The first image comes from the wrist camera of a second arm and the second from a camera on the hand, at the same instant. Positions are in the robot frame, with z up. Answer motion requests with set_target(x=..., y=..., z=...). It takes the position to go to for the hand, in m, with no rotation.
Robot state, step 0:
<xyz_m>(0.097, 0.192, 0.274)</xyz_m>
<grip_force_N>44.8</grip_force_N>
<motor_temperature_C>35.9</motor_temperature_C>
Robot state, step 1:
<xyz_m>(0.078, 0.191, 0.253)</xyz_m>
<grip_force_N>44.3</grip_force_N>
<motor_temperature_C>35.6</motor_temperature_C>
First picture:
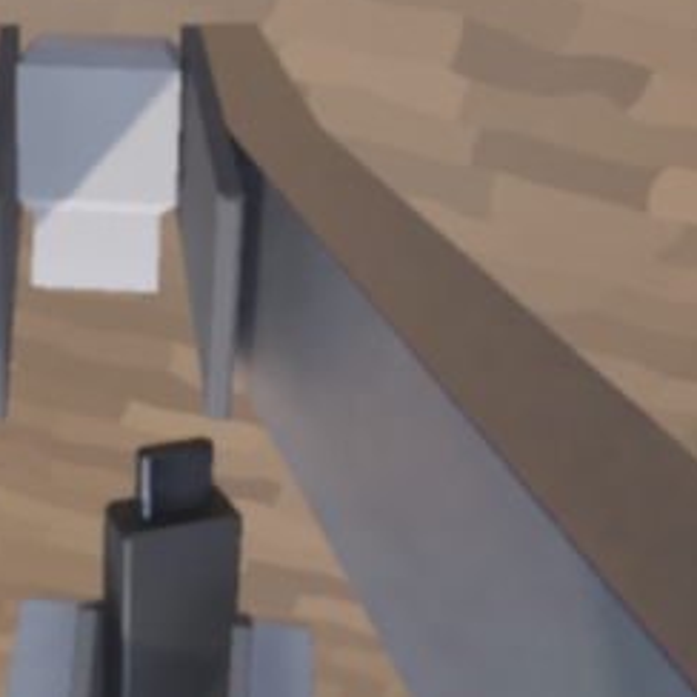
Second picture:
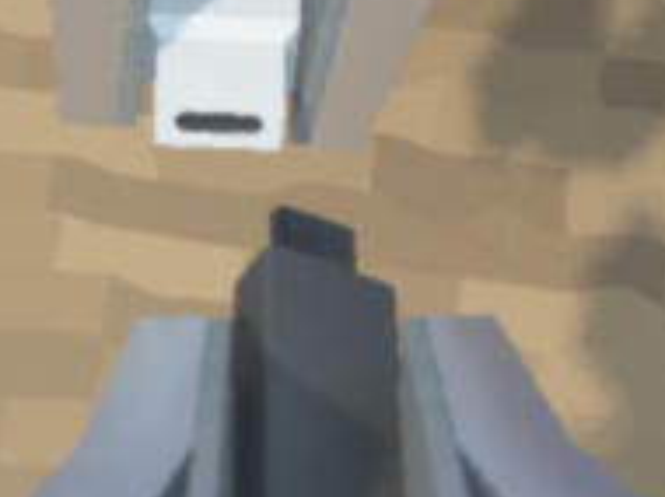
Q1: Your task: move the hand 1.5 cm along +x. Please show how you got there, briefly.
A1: Now at (0.078, 0.191, 0.253)
Move by (0.015, 0.000, 0.000)
x: 0.078 + 0.015 = 0.093
y: 0.191 + 0.000 = 0.191
z: 0.253 + 0.000 = 0.253
So: set_target(x=0.093, y=0.191, z=0.253)
